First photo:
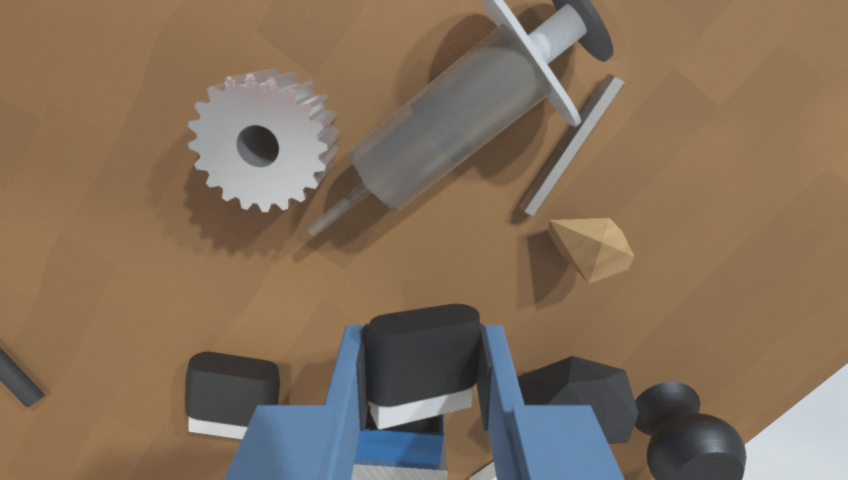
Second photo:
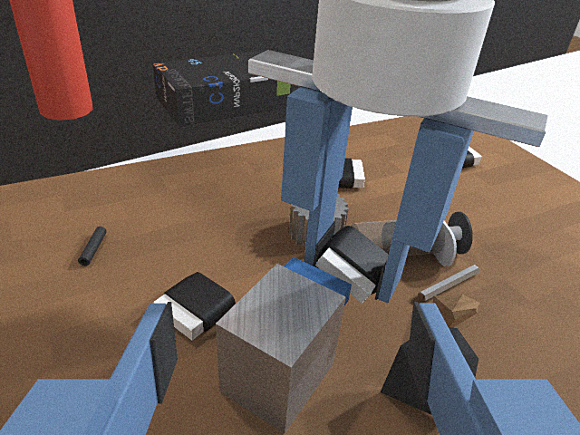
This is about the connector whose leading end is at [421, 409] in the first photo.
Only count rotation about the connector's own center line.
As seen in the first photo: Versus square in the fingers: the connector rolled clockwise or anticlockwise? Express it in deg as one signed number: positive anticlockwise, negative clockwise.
22
